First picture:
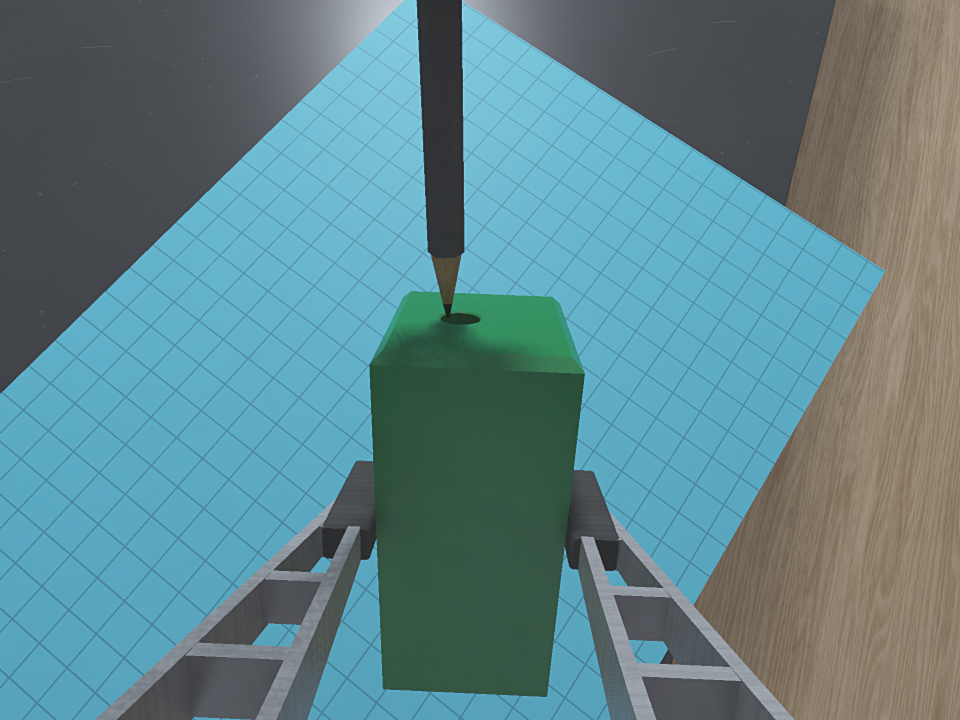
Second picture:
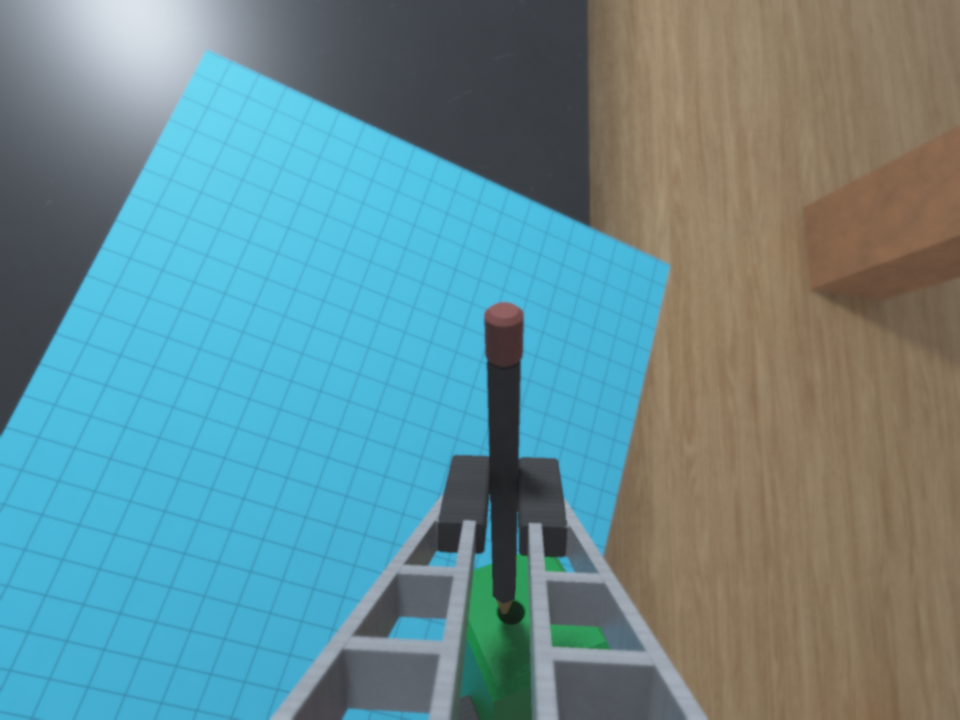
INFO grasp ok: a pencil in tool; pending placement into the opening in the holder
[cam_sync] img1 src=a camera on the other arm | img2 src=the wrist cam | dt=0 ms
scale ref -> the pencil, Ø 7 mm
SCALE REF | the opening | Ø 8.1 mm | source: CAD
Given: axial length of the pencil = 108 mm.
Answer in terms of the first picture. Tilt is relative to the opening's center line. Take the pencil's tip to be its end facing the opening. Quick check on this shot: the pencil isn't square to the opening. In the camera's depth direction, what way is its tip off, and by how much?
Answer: Away from the camera, 8°
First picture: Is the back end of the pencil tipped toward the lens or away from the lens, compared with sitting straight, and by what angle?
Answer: Toward the lens, 8°
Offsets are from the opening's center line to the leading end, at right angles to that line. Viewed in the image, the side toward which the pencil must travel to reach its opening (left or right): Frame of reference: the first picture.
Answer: Right
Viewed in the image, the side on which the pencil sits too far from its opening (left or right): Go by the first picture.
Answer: Left
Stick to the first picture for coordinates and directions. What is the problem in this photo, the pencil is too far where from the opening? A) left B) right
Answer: A
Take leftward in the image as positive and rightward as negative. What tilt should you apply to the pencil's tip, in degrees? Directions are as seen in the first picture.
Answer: 2°
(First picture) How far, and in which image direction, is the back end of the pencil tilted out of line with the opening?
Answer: 2° to the left
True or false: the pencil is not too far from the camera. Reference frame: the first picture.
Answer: True
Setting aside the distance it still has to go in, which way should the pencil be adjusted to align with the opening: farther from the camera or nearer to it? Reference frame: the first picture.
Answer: Farther
